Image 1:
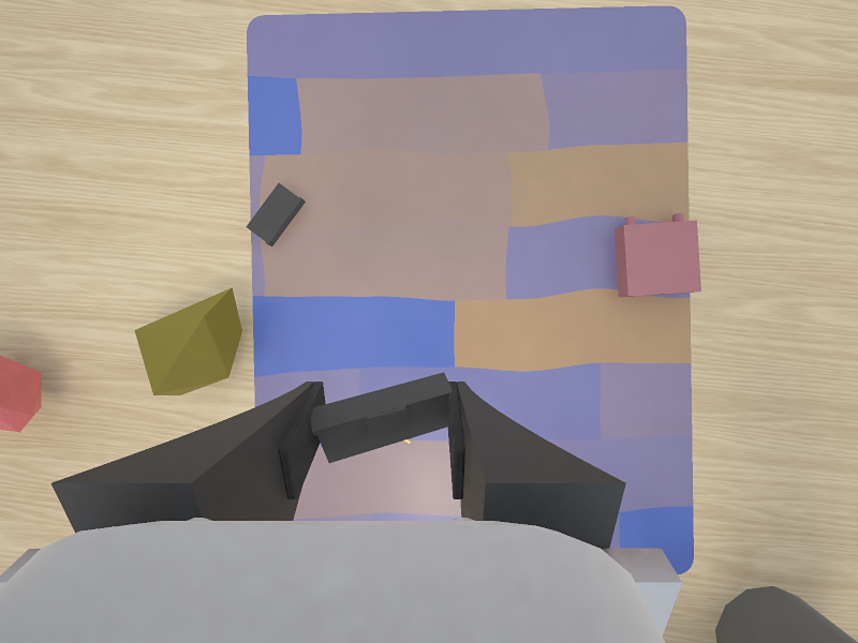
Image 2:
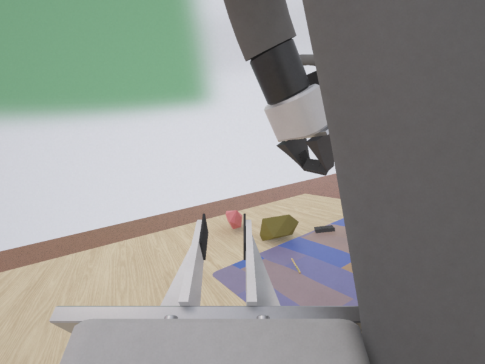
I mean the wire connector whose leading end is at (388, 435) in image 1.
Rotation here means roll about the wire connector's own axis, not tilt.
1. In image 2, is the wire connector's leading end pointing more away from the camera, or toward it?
Toward
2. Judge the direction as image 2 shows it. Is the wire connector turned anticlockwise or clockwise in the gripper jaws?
Clockwise
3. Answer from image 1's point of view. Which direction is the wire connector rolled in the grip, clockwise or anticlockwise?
Anticlockwise
